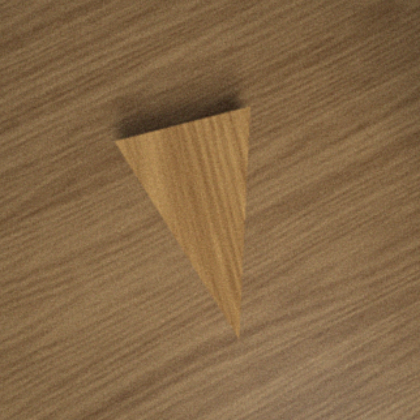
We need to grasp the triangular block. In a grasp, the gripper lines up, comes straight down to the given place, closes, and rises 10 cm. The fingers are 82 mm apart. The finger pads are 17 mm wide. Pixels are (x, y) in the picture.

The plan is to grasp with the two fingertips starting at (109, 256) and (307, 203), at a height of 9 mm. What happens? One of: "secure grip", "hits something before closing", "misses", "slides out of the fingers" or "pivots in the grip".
secure grip
